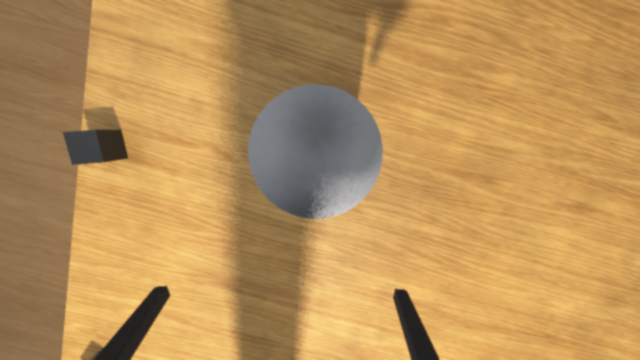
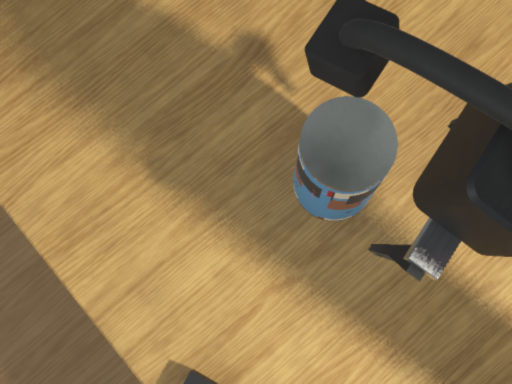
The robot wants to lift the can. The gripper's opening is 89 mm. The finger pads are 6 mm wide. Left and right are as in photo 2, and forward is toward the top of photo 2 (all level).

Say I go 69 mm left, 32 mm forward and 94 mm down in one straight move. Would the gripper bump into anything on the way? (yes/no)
yes
